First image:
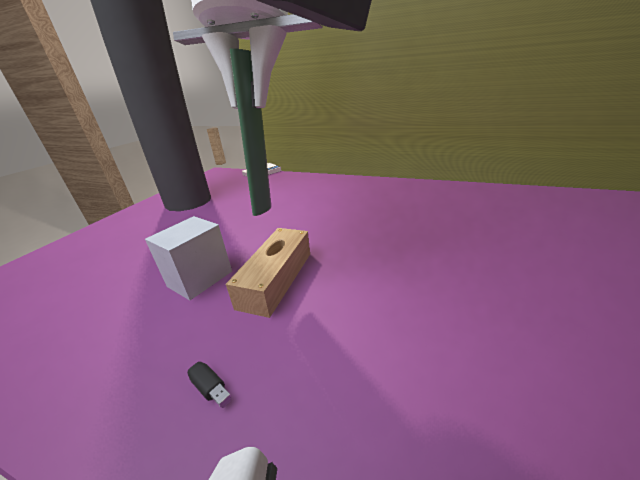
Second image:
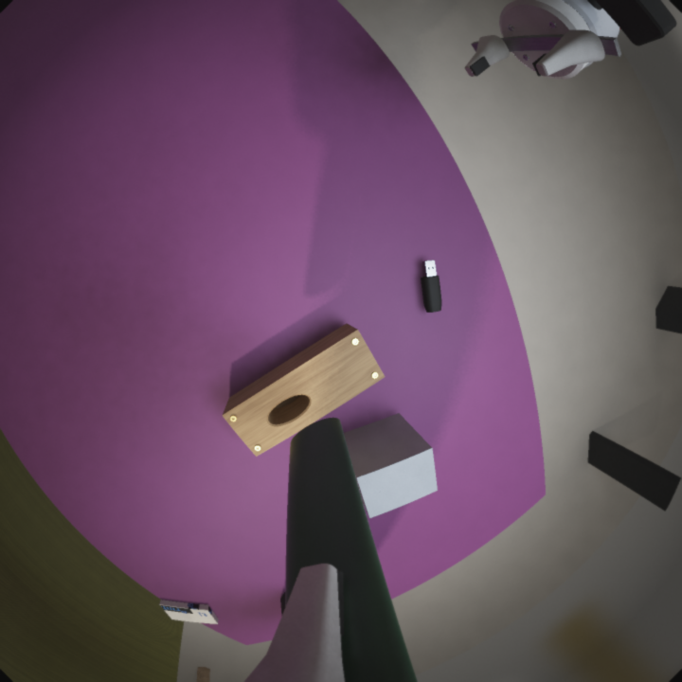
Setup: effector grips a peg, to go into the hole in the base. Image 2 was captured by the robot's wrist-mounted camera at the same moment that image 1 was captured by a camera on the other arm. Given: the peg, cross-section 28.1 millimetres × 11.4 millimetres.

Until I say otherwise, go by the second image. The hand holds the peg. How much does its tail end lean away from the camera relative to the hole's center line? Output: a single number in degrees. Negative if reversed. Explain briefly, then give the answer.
Tip at [315, 433]
50 mm back along its center line: [321, 503]
If it were straight, that would be at [334, 500]
The difference has a component of 0.7 px away from the camera
At about 2.06 px/mm, that's 0.7 / 2.06 = 0.3 mm
Its tail end leans asin(0.3 / 50) = 0° that way
Answer: 0
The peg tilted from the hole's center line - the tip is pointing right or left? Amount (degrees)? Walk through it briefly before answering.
Tip at [315, 433]
50 mm back along its center line: [321, 503]
If it were straight, that would be at [334, 500]
The difference has a component of 12.4 px left
At about 2.93 px/mm, that's 12.4 / 2.93 = 4.2 mm
Its tail end leans asin(4.2 / 50) = 5° that way, so its tip points right
Answer: 5 degrees right
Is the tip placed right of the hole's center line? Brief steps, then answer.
Tip at [315, 433], hole at [288, 410]
Gap along the axis ≈ 49.1 mm
Pushed straight in, it lands at [305, 397]
Its miss has a component of 18.9 px right
Scale that way ≈ 1.55 px/mm
Offset = 18.9 / 1.55 = 12.2 mm
Answer: Yes
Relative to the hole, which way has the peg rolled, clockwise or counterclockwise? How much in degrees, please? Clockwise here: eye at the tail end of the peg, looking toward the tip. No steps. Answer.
1 degree clockwise
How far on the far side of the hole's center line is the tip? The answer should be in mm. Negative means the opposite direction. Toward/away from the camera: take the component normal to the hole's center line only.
-7.4
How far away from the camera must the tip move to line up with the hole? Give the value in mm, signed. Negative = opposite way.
7.4
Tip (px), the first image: [262, 210]
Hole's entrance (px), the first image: [275, 247]
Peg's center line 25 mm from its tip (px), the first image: [259, 183]
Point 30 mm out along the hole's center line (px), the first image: [271, 221]
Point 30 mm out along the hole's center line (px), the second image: [290, 432]
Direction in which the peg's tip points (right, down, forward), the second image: [-0.12, -0.20, 0.97]
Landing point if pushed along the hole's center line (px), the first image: [271, 254]
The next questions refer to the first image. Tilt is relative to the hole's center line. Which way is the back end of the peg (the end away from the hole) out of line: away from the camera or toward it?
Away from the camera
